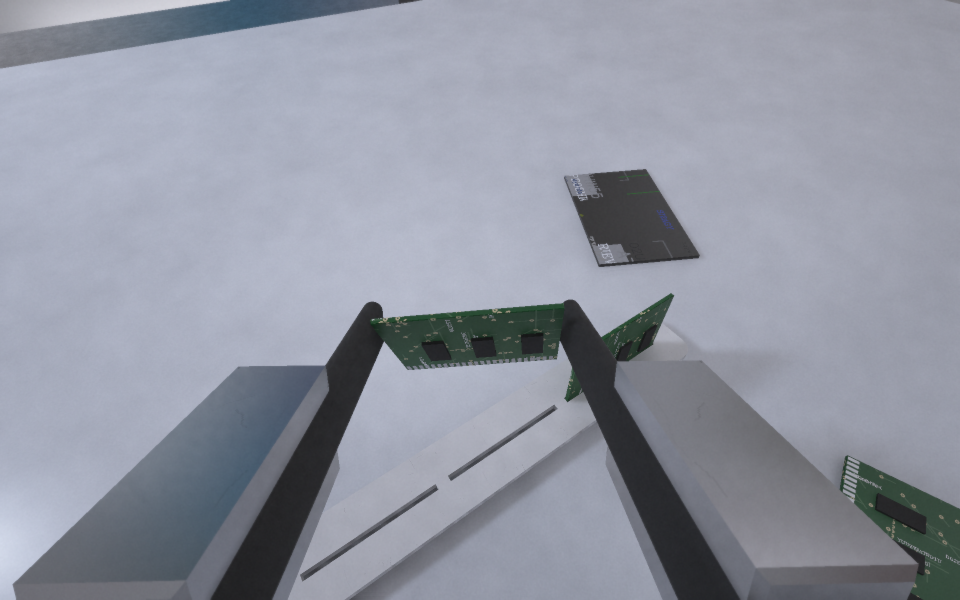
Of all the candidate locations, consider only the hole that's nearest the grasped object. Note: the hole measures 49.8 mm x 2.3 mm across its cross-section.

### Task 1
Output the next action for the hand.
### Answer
Tilt the grasped object's top 4 degrees right and 14 degrees farther from the camera, pivoting on its bottom. Twist it 32 degrees counterclockwise, as seen from its top. Move the grasped object 8.0 mm right and 9.8 mm closer to the camera. Then guide it straight in.
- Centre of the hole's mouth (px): [505, 440]
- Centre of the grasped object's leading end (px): [481, 362]
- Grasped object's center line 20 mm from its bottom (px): [474, 340]
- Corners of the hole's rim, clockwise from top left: [447, 475], [554, 404], [557, 408], [450, 481]
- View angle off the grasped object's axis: 20 degrees
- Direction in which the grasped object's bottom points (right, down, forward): [0.11, 0.45, 0.89]
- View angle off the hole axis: 23 degrees
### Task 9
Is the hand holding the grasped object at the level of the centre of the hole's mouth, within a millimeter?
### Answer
No
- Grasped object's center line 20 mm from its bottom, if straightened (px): [479, 325]
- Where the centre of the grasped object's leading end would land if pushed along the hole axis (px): [484, 416]
